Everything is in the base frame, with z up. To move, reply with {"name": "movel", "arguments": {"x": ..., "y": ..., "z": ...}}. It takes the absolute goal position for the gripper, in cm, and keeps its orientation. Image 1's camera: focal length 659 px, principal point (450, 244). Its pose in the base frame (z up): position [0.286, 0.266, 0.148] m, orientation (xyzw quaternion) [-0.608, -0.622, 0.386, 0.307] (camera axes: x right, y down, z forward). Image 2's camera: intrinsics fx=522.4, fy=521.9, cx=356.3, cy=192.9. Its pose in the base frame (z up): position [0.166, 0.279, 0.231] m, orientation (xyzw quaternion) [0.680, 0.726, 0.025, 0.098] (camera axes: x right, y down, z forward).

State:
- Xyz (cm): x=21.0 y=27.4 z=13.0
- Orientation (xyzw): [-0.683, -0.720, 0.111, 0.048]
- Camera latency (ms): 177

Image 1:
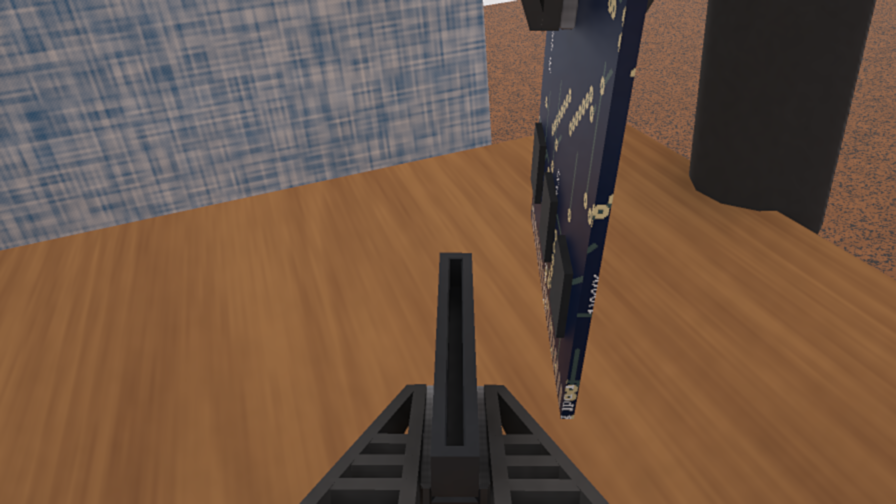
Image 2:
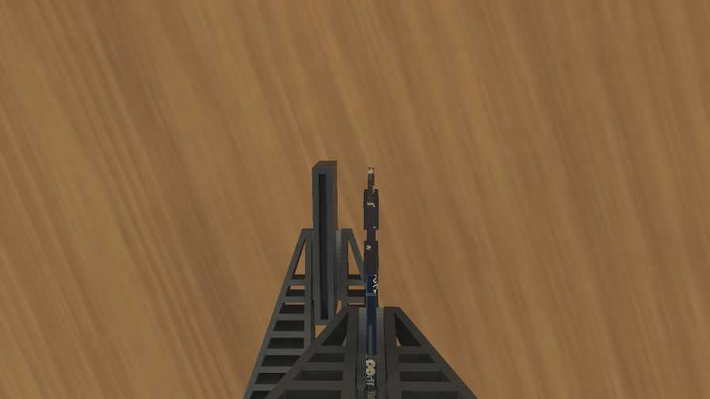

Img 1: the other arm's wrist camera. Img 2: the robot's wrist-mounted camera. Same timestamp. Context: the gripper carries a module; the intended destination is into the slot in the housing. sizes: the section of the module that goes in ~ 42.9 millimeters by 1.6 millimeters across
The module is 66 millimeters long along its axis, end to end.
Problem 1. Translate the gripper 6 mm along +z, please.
{"name": "movel", "arguments": {"x": 21.0, "y": 27.4, "z": 13.6}}
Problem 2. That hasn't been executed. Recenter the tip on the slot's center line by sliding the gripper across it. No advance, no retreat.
{"name": "movel", "arguments": {"x": 21.4, "y": 26.0, "z": 13.1}}
